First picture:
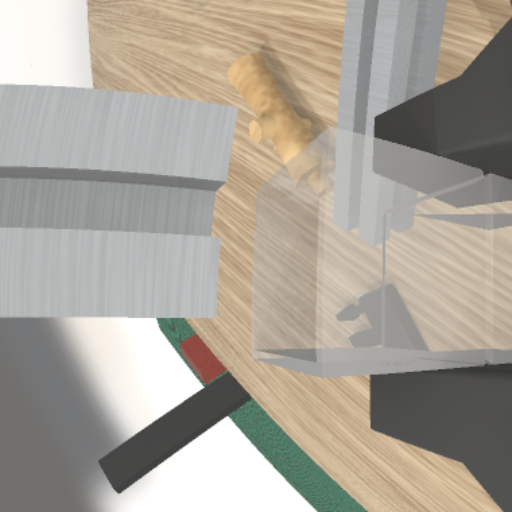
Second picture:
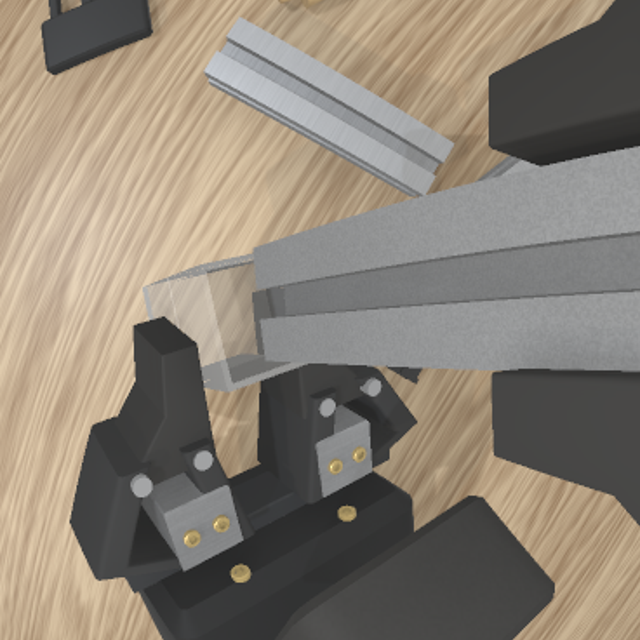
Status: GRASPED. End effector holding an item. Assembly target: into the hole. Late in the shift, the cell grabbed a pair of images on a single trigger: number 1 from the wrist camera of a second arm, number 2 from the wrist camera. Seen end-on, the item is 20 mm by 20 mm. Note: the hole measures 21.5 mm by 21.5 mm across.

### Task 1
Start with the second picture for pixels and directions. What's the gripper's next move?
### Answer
Twist the item 6.6 degrees counterclockwise, as seen from its tail end. Move the item 2.0 mm down in the image and 4.2 mm towards the camera. Then guide it straight in.

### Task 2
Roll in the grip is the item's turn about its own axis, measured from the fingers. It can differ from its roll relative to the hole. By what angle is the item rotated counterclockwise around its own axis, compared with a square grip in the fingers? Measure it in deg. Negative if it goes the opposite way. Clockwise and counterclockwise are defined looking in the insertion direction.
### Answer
7.1
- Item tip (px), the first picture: (206, 220)
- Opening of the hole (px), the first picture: (280, 261)
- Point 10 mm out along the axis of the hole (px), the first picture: (195, 256)
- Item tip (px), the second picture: (305, 298)
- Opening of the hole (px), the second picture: (266, 313)
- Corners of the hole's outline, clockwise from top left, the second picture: (206, 270), (300, 250), (322, 352), (232, 383)
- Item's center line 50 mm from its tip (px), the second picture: (512, 274)
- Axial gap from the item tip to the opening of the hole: 8.8 mm
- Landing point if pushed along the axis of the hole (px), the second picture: (283, 301)
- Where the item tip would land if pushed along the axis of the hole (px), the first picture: (277, 226)

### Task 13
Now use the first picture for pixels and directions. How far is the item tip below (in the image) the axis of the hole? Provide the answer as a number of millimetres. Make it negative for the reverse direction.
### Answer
-4.1

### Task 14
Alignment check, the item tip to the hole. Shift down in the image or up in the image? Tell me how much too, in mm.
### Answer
Down, 4.1 mm
